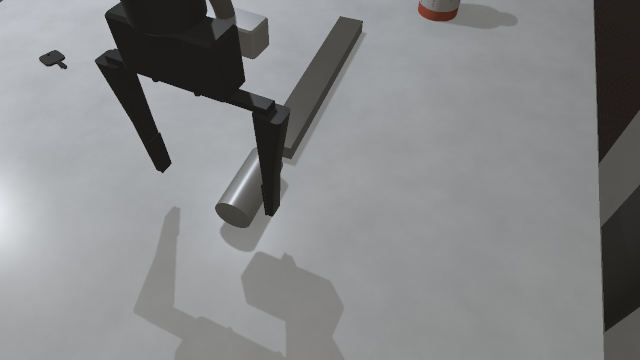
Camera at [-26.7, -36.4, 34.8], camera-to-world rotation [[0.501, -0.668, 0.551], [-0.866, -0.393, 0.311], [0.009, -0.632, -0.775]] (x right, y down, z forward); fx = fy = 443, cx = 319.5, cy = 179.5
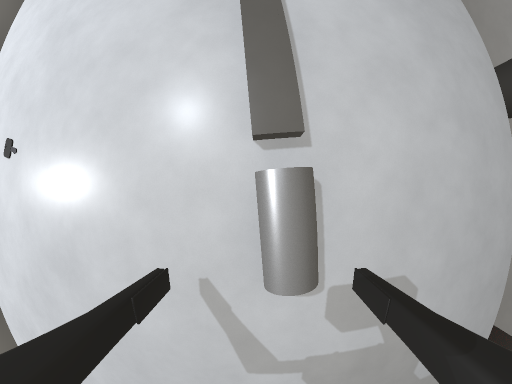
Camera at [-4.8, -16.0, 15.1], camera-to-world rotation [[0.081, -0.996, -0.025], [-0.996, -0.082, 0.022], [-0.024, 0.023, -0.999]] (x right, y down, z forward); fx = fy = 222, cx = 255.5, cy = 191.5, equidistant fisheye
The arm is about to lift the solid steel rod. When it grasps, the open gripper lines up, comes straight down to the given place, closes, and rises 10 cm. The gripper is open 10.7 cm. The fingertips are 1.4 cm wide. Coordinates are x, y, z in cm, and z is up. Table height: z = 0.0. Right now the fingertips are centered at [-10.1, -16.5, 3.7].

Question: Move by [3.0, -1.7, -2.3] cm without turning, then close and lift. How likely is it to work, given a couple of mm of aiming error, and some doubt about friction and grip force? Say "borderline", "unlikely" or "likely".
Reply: likely

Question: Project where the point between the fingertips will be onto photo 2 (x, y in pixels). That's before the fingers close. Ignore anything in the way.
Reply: [291, 225]

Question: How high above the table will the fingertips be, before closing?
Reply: 1.4 cm
